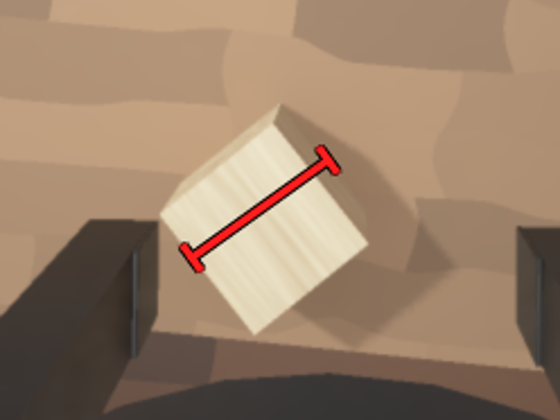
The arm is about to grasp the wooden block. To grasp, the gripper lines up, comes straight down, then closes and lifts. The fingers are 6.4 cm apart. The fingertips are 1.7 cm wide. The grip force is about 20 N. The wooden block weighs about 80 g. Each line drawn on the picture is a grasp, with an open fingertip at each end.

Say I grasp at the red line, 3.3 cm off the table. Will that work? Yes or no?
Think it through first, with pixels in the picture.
Open fingertips: (191, 257) and (328, 160)
Way in: clear.
The fingers overlap it by 1.1 cm from their tips.
Width at the pads: 5.4 cm
Once gripped, the pads press on it head-on.
Weight: about 80 g
Center of mass: (268, 211), 0.5 cm horizontally from the middle of where it's gripped
The pads can hold that.
Answer: Yes
